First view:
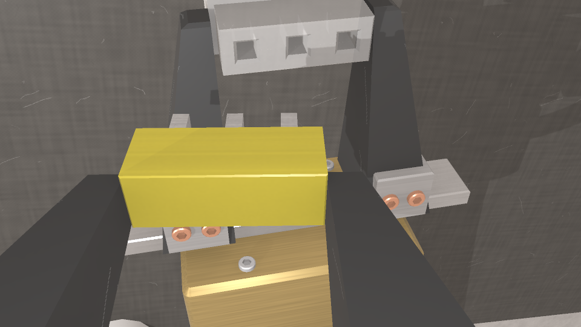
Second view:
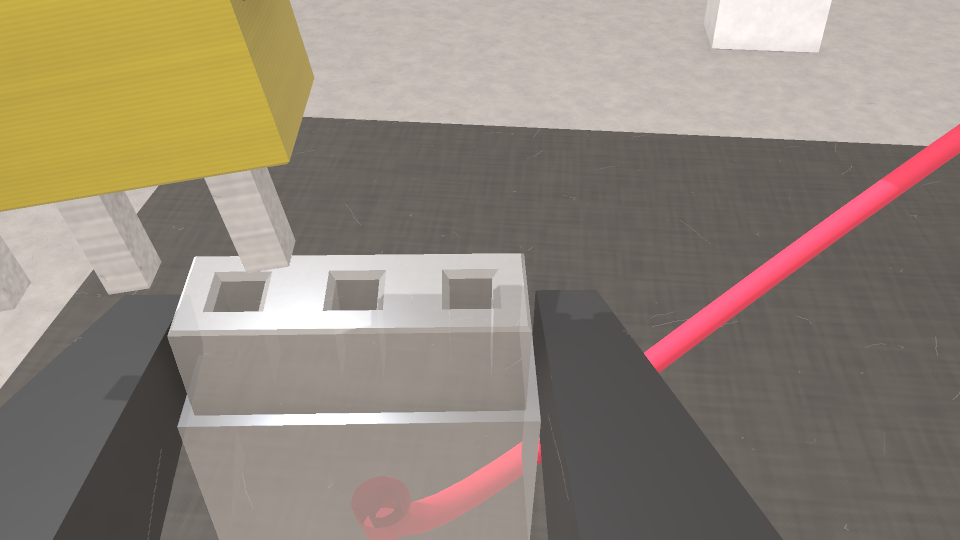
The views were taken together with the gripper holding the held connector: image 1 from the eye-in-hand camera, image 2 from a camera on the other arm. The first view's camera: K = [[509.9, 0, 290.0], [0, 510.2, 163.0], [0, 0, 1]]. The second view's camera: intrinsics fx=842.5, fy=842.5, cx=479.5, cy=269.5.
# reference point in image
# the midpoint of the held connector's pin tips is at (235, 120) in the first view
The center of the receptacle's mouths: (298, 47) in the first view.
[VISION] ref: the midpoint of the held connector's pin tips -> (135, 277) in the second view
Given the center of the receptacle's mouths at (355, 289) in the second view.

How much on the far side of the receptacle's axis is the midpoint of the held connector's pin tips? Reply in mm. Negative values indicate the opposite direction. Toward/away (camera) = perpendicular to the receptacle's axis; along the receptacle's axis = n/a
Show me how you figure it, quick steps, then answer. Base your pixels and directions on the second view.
The second view: leading end at (135, 277), receptacle at (355, 289)
The first view: leading end at (235, 120), receptacle at (298, 47)
Let g be the gap along the axis, d the offset away from the second view's camera, and s the offset to the right in the second view
s ≈ -19.1 mm
In the second view it looks 3.3 mm out along the axis: 0.73 g + 0.67 d + 0.1 s = 3.3
In the first view it looks 9.1 mm out along the axis: 0.54 g - 0.84 d + 0.05 s = 9.1
Solving: g = 11.4 mm, d = -4.6 mm
=> -4.6

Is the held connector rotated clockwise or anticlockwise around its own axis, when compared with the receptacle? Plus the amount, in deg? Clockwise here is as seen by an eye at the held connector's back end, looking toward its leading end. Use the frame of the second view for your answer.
0 degrees

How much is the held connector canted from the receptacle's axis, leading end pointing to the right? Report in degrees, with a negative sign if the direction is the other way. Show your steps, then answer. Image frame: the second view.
Leading end at (135, 277)
20 mm back along its center line: (14, 60)
If it were straight, that would be at (59, 64)
The difference has a component of 47.9 px to the left
At about 15.61 px/mm, that's 47.9 / 15.61 = 3.1 mm
Its back end leans asin(3.1 / 20) = 9° that way, so its leading end points to the right
=> +9

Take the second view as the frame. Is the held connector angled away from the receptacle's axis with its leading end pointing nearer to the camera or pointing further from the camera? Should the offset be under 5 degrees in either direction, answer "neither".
Nearer
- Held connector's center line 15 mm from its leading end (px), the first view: (230, 162)
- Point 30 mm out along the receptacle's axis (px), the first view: (331, 126)
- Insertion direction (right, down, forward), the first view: [-0.20, -0.67, 0.72]
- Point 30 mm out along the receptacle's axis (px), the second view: (321, 16)
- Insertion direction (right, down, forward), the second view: [-0.01, 0.74, 0.67]
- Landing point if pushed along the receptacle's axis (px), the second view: (167, 367)
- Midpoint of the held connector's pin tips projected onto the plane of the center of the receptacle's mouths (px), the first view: (229, 91)

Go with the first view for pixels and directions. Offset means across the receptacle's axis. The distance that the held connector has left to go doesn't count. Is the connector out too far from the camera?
Yes

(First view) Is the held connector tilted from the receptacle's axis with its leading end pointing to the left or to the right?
Right

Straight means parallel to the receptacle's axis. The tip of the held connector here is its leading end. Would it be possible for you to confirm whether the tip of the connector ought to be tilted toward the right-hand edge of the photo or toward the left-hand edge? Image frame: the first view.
It ought to be tilted toward the left-hand edge.
